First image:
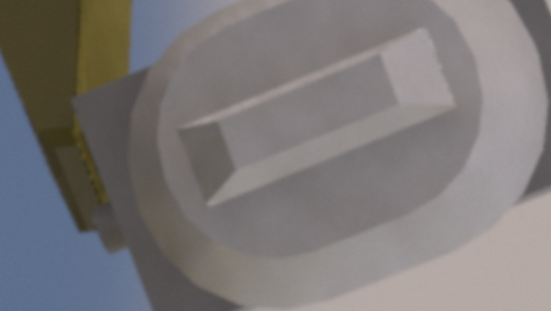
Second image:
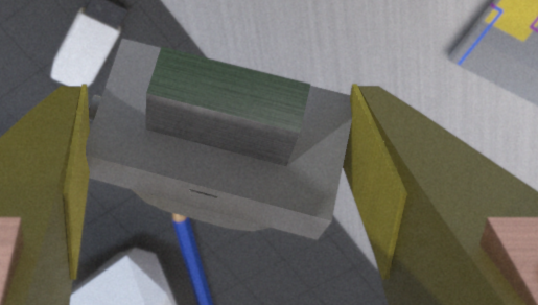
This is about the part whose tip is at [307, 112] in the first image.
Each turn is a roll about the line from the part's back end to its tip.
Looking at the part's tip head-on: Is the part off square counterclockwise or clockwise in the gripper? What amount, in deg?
counterclockwise, 16°
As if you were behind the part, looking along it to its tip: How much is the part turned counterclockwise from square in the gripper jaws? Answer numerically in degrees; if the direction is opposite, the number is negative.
-16
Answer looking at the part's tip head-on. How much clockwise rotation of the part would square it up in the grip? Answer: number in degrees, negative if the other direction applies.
16
